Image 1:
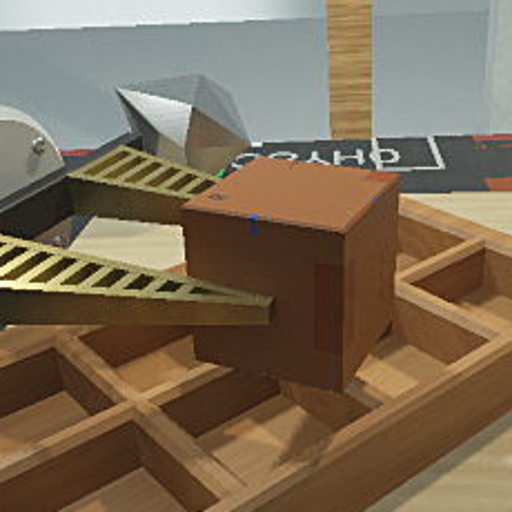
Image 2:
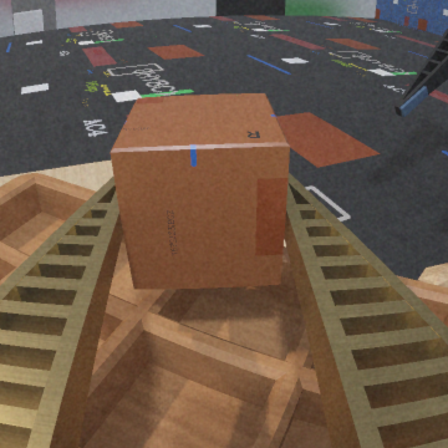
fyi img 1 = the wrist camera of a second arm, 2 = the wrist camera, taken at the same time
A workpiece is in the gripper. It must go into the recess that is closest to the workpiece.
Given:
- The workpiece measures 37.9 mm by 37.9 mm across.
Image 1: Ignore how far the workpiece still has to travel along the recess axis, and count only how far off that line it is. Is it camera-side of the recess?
No.
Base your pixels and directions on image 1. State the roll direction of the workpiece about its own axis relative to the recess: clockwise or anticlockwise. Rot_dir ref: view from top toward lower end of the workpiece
Anticlockwise
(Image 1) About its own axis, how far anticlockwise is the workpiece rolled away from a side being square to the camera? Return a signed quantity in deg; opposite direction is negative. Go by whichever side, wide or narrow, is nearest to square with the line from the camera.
-24
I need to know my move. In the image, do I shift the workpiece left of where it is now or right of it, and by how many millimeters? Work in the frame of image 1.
Left of it, 10 mm
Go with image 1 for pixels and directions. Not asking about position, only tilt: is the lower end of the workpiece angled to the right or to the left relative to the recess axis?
Left
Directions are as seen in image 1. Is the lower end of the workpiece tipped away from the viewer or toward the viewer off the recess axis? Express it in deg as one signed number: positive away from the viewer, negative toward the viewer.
-2
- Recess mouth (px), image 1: [263, 402]
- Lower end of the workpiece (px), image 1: [298, 339]
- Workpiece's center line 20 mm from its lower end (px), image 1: [297, 267]
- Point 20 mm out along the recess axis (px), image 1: [257, 334]
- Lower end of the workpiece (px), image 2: [206, 245]
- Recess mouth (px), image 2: [245, 288]
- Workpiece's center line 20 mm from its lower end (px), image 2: [203, 186]
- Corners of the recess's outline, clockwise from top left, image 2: [215, 237], [322, 267], [286, 355], [156, 309]
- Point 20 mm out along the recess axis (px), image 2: [249, 236]
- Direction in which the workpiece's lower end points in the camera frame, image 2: [0.02, 0.89, 0.46]
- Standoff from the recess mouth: 13 mm
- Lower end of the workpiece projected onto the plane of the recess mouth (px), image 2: [206, 277]
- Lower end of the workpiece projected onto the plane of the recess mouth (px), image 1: [301, 380]
